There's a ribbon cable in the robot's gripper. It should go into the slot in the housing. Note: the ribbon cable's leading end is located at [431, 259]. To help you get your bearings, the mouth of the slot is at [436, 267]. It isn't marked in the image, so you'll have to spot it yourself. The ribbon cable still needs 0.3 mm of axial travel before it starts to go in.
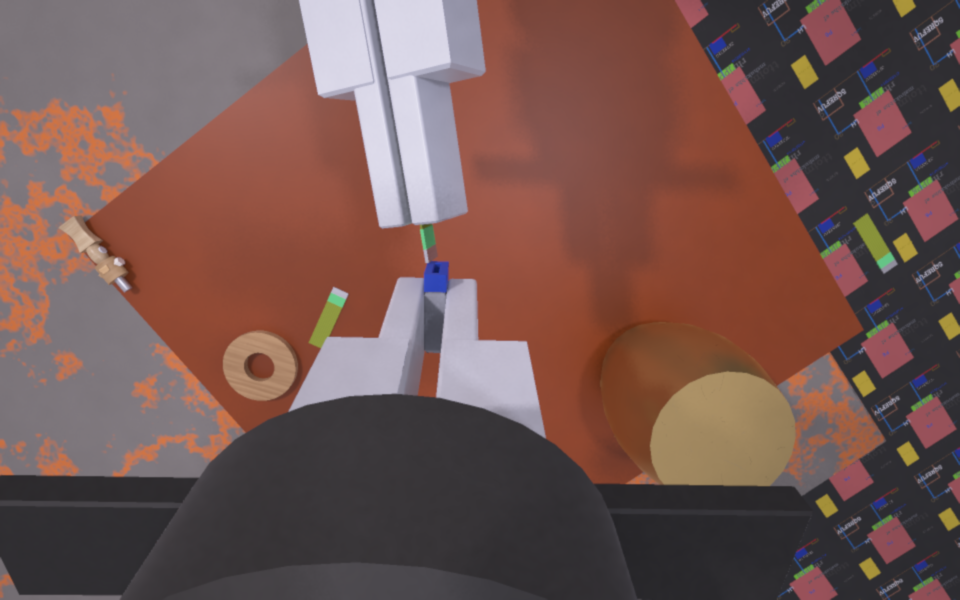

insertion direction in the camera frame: [-0.03, 0.95, 0.31]
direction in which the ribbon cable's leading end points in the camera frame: [0.14, 0.96, 0.24]
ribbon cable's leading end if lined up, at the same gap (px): [436, 266]
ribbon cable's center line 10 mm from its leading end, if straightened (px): [432, 227]
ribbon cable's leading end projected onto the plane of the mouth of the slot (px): [431, 260]
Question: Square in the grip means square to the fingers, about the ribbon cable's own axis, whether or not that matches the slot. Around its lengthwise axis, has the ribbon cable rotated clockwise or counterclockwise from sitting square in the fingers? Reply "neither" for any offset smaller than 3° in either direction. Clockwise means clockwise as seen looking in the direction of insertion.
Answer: counterclockwise
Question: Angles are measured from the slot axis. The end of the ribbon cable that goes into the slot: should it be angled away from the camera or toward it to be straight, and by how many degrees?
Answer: Away from the camera, 5°
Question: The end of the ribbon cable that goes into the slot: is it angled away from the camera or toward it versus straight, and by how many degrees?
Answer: Toward the camera, 5°
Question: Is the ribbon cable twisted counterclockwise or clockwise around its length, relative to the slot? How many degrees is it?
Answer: clockwise, 12°
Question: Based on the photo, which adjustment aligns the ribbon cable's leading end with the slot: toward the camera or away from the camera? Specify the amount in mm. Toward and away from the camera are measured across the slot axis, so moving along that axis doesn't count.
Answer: toward, 8.3 mm
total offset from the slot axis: 8.4 mm
